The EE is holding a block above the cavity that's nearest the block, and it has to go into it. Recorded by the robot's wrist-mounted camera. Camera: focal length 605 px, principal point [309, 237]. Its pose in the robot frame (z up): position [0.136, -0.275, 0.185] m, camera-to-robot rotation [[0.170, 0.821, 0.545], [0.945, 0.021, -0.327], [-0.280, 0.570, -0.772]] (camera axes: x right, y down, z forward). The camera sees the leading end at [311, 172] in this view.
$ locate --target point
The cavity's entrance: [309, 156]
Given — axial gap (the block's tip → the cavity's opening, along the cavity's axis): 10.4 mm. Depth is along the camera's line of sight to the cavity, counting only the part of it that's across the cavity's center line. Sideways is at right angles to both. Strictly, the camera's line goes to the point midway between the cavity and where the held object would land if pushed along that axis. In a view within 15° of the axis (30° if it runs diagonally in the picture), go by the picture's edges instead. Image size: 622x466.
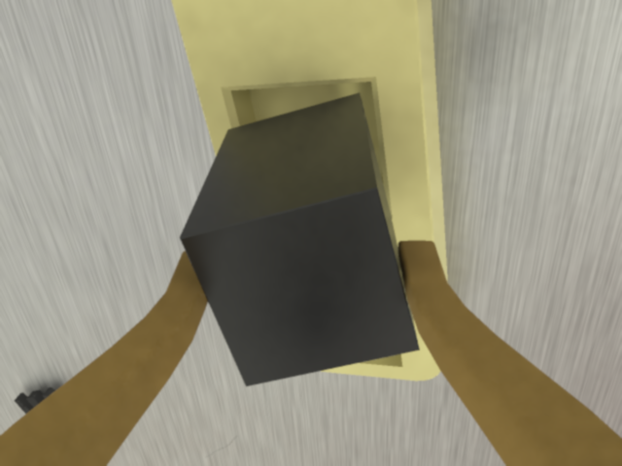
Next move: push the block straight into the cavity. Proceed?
No. Swing the block's tail end 10° left and 14° to the far side, pivoting on its leading end. Turn it 7° clockwise, as seen from its tail end. Move the block 3.3 mm left and 2.3 mm to the far side. Then guide it straight in.

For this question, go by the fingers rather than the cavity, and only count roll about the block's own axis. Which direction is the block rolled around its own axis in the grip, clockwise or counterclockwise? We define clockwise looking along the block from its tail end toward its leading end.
Counterclockwise

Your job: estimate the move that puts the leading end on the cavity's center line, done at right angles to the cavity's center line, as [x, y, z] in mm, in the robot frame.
[-0.1, -4.0, 0.0]

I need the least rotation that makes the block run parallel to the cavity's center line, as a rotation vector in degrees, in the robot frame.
[16, 5, 0]

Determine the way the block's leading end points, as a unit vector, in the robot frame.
[0.09, -0.27, -0.96]

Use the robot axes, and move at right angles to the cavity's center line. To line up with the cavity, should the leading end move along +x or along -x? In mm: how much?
0.1 mm -x

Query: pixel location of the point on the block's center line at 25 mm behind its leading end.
[309, 209]

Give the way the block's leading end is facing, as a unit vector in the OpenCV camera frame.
[0.02, -0.47, 0.88]

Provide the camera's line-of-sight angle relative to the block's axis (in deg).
22

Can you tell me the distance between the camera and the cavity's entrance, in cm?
18.9 cm

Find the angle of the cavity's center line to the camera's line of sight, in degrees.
33

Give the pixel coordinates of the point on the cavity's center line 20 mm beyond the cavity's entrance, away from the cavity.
[289, 189]

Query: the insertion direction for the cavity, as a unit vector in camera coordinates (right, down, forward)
[0.28, -0.57, 0.77]

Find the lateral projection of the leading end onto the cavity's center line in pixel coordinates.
[299, 172]

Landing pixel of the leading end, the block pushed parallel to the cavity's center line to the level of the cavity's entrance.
[321, 156]
